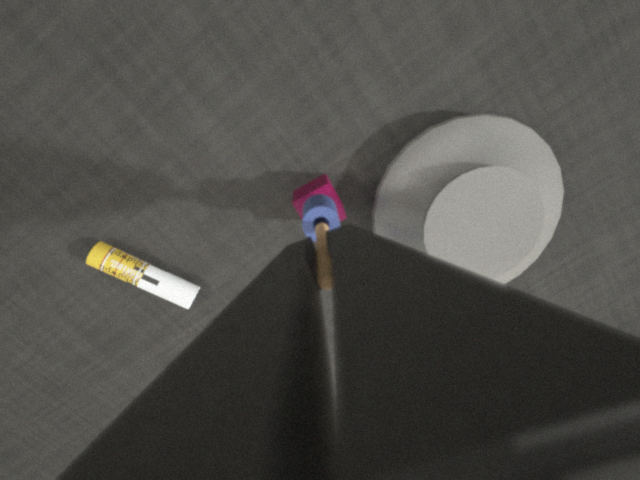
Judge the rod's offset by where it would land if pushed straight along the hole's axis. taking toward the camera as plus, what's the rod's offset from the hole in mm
-1 mm
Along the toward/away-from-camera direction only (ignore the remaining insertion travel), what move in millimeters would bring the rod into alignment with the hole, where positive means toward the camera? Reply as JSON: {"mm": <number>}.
{"mm": 1}
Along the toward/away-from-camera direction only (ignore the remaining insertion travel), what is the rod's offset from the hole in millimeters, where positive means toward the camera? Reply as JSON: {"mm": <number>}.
{"mm": -1}
